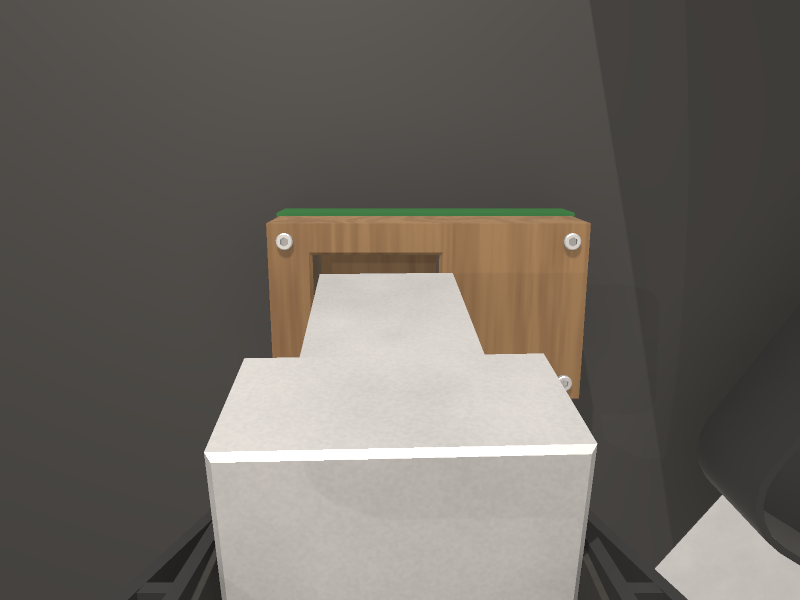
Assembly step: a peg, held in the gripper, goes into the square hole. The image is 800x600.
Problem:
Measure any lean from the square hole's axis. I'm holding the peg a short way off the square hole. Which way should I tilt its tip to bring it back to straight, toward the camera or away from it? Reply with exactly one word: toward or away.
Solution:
away

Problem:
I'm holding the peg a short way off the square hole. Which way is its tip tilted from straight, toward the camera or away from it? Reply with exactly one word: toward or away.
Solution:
toward

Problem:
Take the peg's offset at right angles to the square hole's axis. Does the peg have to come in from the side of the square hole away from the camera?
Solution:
Yes

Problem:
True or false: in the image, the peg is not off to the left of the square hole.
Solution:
True

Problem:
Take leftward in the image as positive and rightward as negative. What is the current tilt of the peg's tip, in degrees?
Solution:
3°

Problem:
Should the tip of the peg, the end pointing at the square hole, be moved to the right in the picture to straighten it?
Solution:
Yes
